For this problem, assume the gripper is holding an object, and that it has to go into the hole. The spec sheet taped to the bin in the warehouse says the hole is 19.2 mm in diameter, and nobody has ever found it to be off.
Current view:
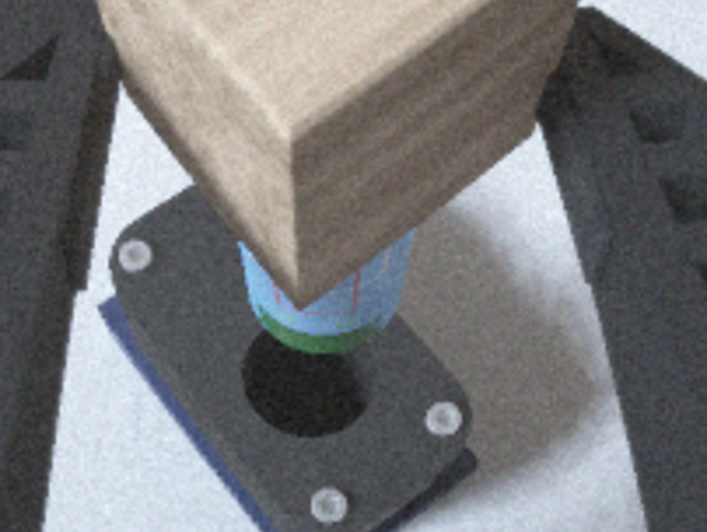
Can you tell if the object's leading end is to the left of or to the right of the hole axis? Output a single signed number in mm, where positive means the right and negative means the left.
0.3
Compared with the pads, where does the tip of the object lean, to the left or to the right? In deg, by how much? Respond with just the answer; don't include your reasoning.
2° right
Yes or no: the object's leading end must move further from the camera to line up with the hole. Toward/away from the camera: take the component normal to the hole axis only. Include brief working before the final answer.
Tip at (324, 287), hole at (309, 374)
Gap along the axis ≈ 24.1 mm
Pushed straight in, it lands at (317, 340)
Its miss has a component of 34.6 px further from the camera
Scale that way ≈ 6.49 px/mm
Offset = 34.6 / 6.49 = 5.3 mm
Final answer: no
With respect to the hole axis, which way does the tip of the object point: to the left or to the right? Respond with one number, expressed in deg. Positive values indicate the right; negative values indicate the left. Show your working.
Tip at (324, 287)
50 mm back along its center line: (327, 94)
If it were straight, that would be at (352, 93)
The difference has a component of 24.6 px to the left
At about 11.87 px/mm, that's 24.6 / 11.87 = 2.1 mm
Its back end leans asin(2.1 / 50) = 2° that way, so its tip points to the right
Final answer: 2
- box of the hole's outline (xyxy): [242, 312, 376, 437]
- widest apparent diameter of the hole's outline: 135 px
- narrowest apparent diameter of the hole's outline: 124 px
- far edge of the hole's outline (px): (318, 313)
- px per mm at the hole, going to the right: 7.0
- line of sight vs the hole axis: 15°
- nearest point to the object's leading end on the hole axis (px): (316, 326)
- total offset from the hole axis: 5.3 mm
